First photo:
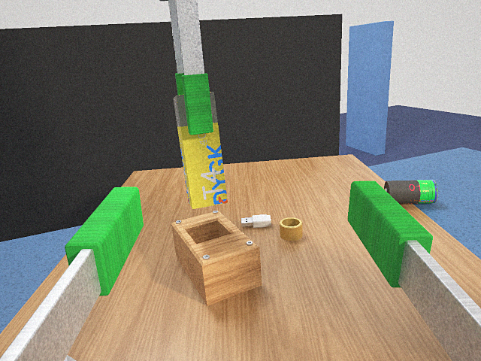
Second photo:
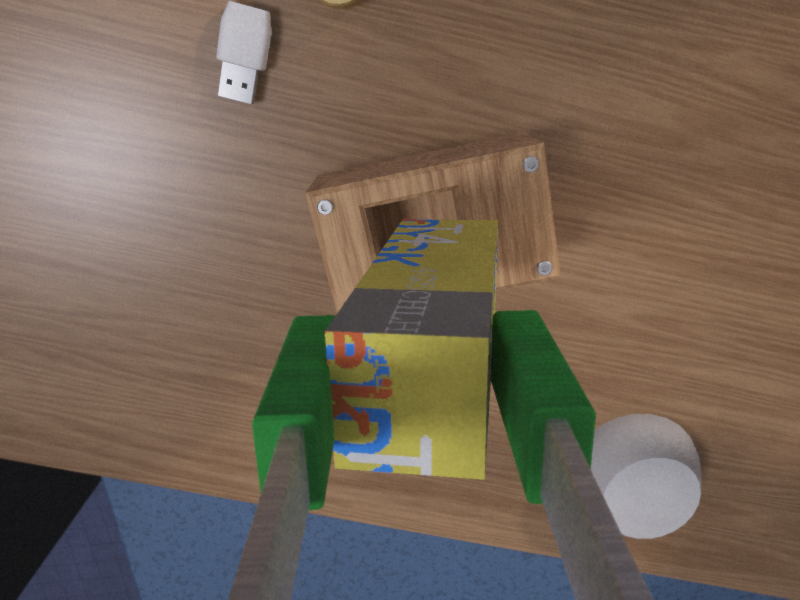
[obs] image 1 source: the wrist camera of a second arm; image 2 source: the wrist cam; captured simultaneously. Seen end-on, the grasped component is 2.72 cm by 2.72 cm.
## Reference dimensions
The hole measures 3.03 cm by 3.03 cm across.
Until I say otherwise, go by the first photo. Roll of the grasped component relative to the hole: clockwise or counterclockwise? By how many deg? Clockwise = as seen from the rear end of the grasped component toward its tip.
clockwise, 10°
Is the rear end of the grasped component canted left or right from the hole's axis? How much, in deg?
left, 1°
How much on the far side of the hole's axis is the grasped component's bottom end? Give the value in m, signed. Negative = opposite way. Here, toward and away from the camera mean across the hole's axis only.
-0.0078
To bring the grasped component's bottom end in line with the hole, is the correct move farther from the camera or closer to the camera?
farther
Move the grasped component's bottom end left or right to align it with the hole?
left
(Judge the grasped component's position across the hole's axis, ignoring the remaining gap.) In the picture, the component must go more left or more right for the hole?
More left
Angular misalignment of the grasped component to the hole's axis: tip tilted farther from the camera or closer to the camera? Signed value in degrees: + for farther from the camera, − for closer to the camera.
-10
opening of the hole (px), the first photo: (207, 230)
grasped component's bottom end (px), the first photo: (207, 202)
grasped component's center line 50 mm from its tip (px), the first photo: (198, 139)
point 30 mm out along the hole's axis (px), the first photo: (203, 197)
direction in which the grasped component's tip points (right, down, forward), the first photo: [0.11, 0.98, 0.18]
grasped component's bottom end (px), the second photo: (449, 265)
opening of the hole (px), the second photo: (419, 243)
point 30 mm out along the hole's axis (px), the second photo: (422, 271)
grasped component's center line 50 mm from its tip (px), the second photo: (429, 332)
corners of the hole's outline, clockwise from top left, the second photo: (364, 209), (455, 190), (471, 277), (384, 294)
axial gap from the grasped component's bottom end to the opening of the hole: 0.0283 m
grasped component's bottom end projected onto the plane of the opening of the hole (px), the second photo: (443, 240)
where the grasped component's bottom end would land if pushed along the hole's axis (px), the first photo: (210, 234)
